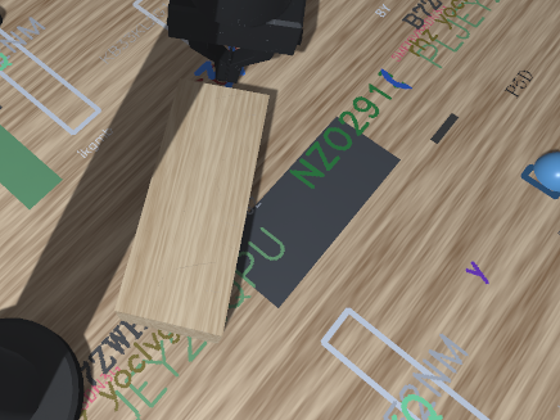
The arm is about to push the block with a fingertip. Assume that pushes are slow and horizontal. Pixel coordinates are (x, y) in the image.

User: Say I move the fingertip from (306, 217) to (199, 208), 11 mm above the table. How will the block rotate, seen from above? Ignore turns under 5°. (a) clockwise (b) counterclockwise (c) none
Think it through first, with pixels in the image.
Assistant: In the image, it goes mostly left.
The center of mass is at (197, 204).
The push's line passes through the center of mass.
Pushing left, through the center of mass, slides it with almost no turn.
Answer: c
